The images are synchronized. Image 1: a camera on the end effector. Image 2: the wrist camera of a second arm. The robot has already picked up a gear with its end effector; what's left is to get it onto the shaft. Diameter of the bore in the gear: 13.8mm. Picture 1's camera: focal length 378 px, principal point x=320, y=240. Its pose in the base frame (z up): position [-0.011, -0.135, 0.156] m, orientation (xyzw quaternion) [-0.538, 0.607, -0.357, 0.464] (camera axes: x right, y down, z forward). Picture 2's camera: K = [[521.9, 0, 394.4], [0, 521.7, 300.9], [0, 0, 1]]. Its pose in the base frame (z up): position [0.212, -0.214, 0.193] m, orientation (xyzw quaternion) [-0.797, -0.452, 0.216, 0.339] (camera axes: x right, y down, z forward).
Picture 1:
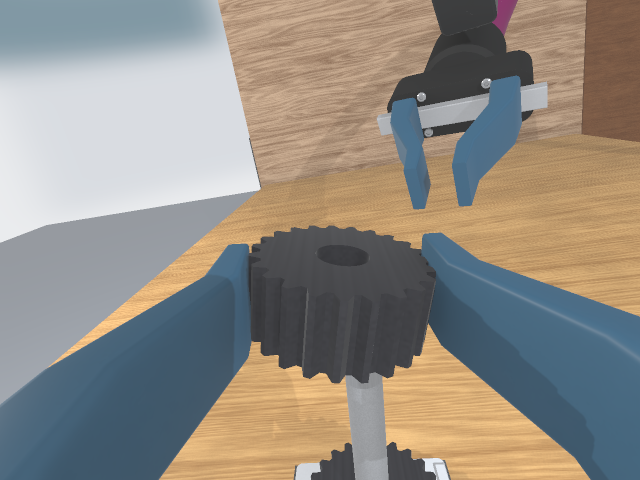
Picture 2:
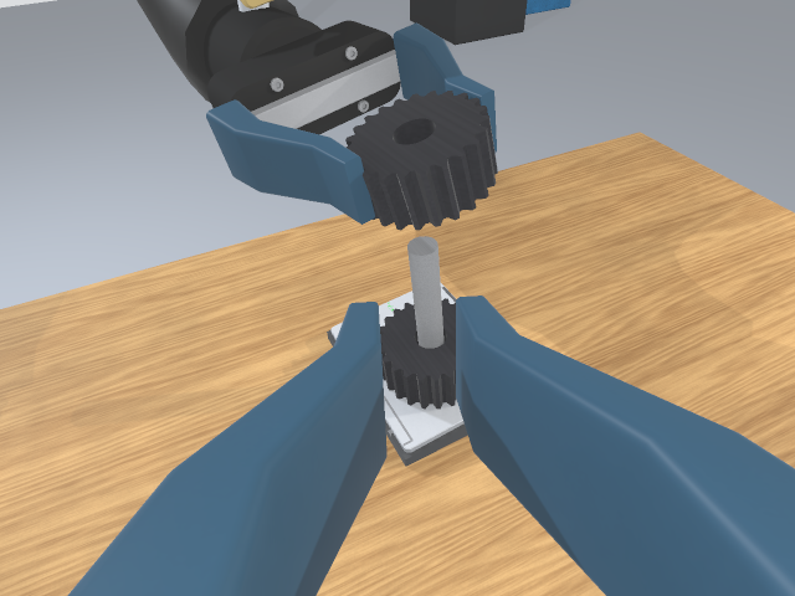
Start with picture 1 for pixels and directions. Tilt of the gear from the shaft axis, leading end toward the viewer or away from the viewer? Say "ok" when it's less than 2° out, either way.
ok
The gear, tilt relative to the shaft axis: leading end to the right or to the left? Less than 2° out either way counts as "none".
Left
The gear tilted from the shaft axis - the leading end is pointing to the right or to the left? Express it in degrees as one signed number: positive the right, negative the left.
-10
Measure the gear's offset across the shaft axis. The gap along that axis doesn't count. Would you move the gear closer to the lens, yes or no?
No
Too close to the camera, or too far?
Too close.
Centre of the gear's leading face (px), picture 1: x=336, y=322
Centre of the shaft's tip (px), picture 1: x=363, y=376
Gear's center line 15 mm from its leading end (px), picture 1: x=341, y=272
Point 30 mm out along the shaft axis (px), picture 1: x=356, y=285
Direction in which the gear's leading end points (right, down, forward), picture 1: [-0.07, 0.93, 0.35]
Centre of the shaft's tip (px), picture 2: x=422, y=245
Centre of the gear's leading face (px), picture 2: x=428, y=182
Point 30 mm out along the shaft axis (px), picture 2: x=416, y=172
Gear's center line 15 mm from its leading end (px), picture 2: x=417, y=145
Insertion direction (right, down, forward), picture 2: [0.11, 0.71, 0.70]
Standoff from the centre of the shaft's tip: 21.5 mm
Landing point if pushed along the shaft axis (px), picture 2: x=431, y=233
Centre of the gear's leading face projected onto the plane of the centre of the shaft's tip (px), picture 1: x=342, y=387
